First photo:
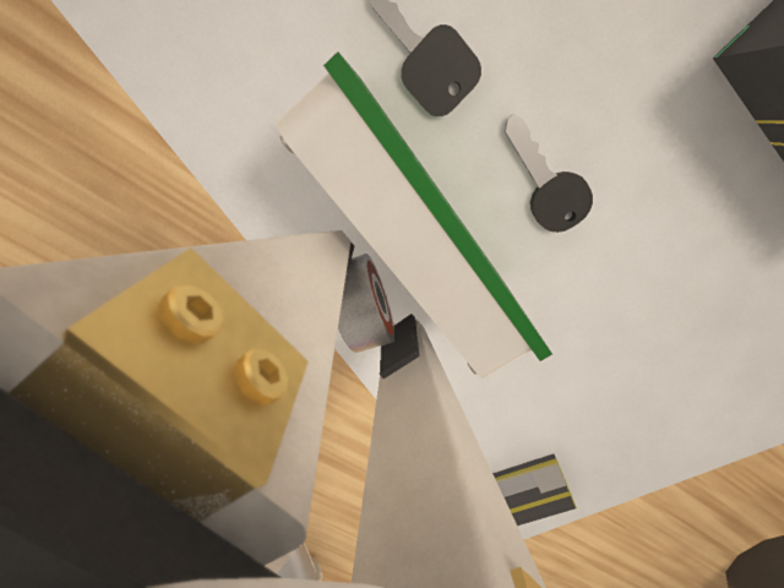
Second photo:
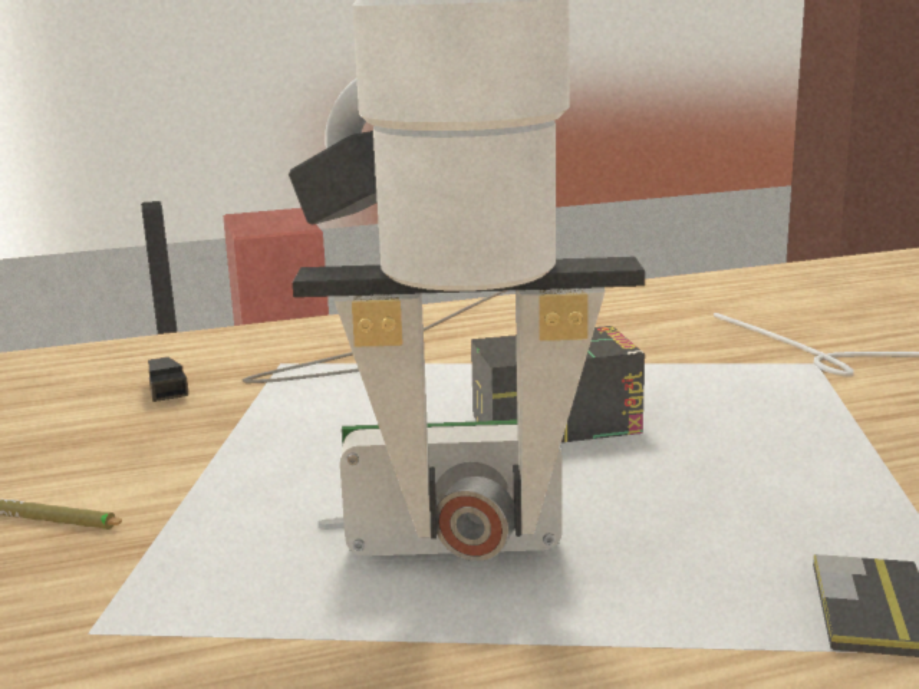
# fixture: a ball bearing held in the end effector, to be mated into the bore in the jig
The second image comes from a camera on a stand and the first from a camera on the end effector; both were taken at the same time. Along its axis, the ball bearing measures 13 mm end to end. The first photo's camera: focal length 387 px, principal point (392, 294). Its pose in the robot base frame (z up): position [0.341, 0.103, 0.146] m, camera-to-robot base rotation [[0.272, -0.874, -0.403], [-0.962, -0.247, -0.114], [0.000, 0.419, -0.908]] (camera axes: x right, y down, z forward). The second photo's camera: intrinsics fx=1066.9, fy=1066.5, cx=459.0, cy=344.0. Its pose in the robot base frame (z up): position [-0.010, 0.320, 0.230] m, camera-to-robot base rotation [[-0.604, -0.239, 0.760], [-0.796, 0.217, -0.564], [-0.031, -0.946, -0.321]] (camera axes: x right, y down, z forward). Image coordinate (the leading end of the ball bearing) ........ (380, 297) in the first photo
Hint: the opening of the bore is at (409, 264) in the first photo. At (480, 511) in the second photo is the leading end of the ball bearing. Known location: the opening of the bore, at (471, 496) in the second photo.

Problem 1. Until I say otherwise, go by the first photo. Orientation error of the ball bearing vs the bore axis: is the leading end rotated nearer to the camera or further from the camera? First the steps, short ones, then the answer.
Leading end at (380, 297)
10 mm back along its center line: (351, 306)
If it were straight, that would be at (357, 314)
The difference has a component of 1.3 px nearer to the camera
At about 1.08 px/mm, that's 1.3 / 1.08 = 1.2 mm
Its back end leans asin(1.2 / 10) = 7° that way, so its leading end points further from the camera
=> further
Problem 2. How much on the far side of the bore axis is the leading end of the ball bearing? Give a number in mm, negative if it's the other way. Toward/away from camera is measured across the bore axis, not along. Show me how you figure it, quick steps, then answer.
The first photo: leading end at (380, 297), bore at (409, 264)
The second photo: leading end at (480, 511), bore at (471, 496)
Let g be the gap along the axis, d the offset away from the first photo's camera, and s the offset downward in the first photo
s ≈ 3.1 mm
In the first photo it looks 13.8 mm out along the axis: 0.98 g - 0.18 d = 13.8
In the second photo it looks 6.0 mm out along the axis: 0.45 g + 0.85 d - 0.27 s = 6.0
Solving: g = 14.2 mm, d = 0.5 mm
=> +0.5
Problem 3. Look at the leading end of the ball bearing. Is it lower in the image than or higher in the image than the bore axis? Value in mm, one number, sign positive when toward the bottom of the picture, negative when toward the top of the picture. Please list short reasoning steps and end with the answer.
Leading end at (380, 297), bore at (409, 264)
Gap along the axis ≈ 14.1 mm
Pushed straight in, it lands at (415, 272)
Its miss has a component of 10.0 px toward the bottom of the picture
Scale that way ≈ 3.18 px/mm
Offset = 10.0 / 3.18 = 3.1 mm
=> +3.1
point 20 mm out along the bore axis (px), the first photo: (360, 299)
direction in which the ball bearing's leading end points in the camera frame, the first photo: [0.95, -0.30, -0.12]
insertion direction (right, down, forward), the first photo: [0.79, -0.55, -0.26]
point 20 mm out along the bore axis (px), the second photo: (472, 520)
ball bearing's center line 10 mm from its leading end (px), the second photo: (472, 523)
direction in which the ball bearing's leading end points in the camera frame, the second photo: [0.31, -0.30, 0.90]
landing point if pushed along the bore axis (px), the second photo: (479, 495)
